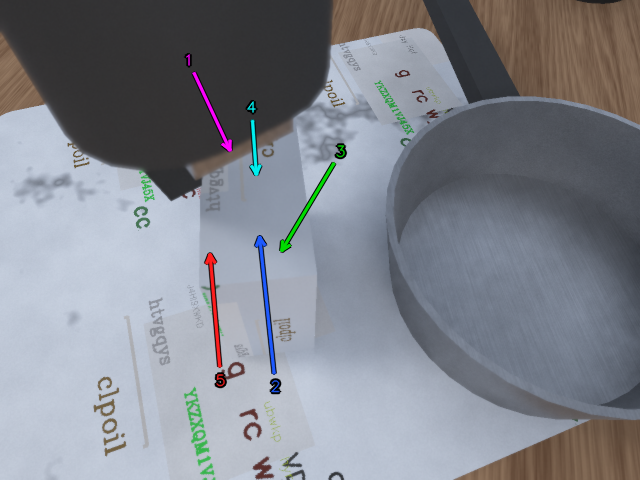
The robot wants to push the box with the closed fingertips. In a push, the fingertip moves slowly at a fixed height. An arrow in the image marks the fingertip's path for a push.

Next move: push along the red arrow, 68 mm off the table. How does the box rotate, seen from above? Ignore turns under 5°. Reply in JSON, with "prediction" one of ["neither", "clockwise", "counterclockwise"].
{"prediction": "clockwise"}

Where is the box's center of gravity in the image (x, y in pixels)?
[261, 240]
